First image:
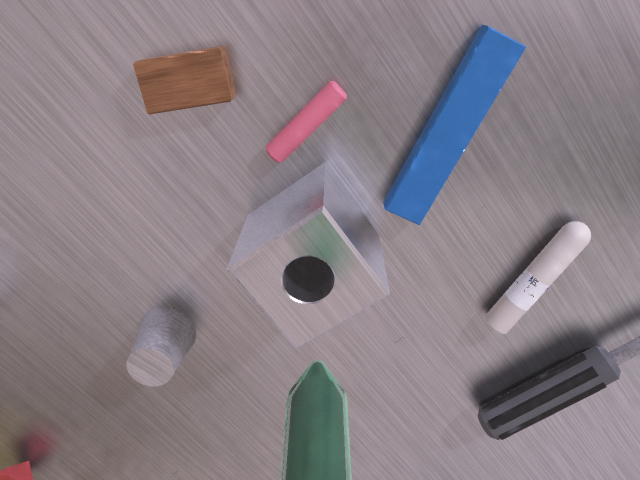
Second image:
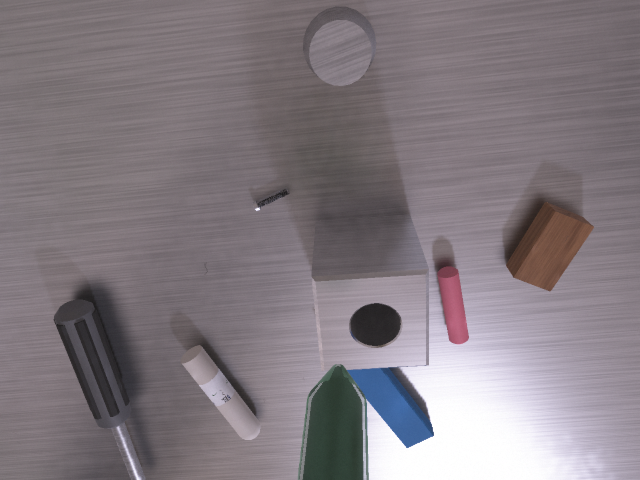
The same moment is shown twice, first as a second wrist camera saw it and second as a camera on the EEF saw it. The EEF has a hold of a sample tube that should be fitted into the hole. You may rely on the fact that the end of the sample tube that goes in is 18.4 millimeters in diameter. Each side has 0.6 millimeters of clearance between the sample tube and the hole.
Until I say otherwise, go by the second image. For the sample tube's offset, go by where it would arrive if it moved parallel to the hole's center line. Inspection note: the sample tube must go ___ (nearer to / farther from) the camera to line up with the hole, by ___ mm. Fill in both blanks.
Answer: Farther from, 5.0 mm
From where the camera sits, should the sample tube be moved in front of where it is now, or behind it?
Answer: behind
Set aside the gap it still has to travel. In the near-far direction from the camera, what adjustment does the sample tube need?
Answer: Move it farther from the camera.
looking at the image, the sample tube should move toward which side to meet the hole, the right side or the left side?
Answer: the right side
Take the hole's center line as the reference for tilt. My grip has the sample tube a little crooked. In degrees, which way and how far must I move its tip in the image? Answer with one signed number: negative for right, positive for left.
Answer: 2°
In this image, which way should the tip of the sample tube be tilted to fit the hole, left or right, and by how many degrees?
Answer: Left, 2 degrees
